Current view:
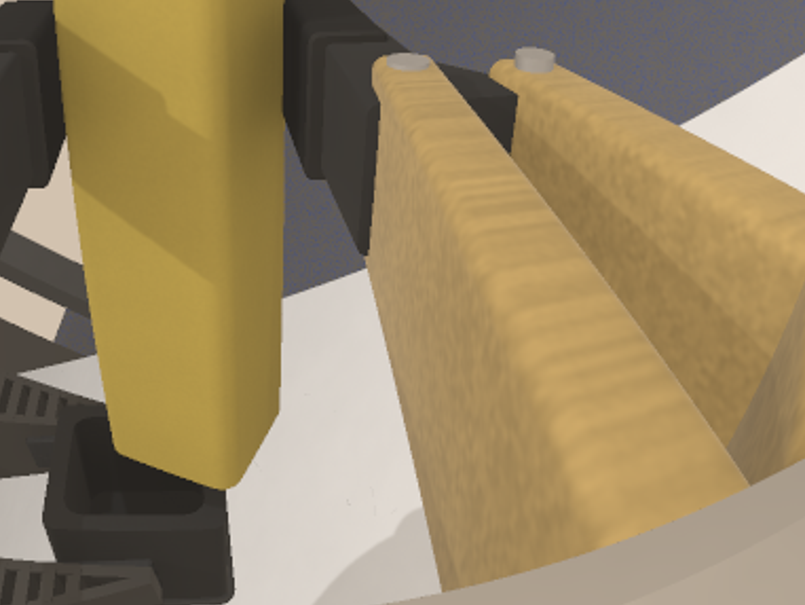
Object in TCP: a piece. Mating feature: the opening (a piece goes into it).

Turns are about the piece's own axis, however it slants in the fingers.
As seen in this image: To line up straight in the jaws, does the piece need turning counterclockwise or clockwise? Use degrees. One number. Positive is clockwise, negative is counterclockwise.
-28

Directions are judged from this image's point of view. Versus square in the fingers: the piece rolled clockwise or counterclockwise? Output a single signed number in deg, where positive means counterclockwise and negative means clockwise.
-28
